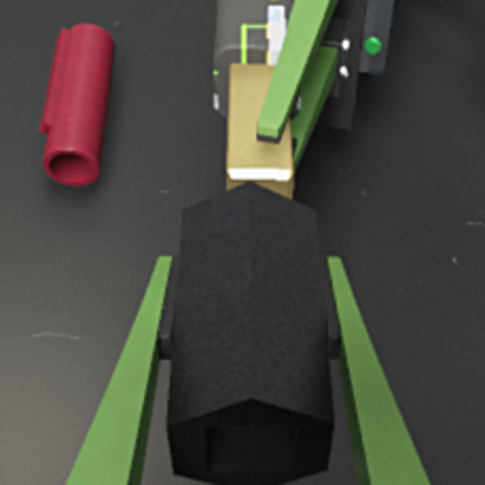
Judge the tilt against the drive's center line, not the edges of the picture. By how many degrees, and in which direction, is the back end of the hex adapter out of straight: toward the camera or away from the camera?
2.5°, away from the camera
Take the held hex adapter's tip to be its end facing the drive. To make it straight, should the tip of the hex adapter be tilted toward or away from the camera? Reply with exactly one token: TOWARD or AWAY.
AWAY
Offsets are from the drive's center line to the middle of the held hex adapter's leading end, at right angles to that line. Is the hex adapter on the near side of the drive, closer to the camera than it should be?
Yes
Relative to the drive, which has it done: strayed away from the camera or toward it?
toward
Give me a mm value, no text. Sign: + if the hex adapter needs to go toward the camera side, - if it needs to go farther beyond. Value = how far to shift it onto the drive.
-1.3
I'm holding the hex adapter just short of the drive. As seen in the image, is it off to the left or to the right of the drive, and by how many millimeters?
To the left, 1.9 mm
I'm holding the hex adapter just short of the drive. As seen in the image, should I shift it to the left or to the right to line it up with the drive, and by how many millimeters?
To the right, 1.9 mm
